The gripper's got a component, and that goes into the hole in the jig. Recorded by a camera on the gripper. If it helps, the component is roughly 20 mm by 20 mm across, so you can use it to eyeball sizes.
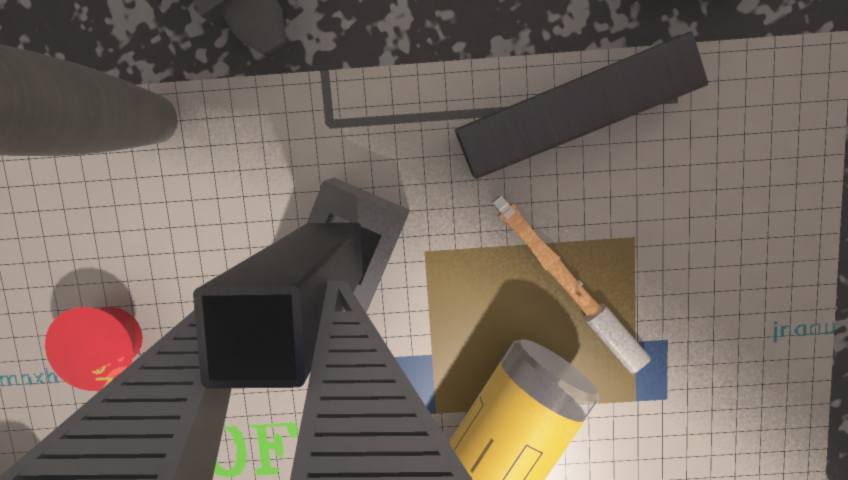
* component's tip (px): (333, 250)
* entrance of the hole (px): (345, 249)
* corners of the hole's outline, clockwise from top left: (329, 212), (381, 235), (360, 285), (308, 263)
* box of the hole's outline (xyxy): [308, 212, 381, 285]
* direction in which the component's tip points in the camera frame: [0.01, -0.17, 0.99]
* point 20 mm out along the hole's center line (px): (335, 260)
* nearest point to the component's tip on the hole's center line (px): (341, 254)
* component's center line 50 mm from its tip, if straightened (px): (299, 286)
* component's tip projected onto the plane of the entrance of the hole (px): (338, 246)
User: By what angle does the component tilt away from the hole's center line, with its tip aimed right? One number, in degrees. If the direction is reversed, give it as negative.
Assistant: 0
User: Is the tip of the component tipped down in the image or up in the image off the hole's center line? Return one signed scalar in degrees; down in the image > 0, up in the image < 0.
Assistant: 0
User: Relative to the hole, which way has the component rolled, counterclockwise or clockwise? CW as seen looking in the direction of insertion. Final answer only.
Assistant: counterclockwise
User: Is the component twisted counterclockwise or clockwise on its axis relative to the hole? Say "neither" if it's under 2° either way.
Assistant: counterclockwise
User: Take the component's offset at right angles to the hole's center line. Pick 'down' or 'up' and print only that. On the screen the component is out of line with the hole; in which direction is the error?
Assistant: up
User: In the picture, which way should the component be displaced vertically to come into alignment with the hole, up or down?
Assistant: Down
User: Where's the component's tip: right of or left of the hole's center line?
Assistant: left
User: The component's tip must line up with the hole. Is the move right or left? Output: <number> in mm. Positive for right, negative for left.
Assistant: +2.6
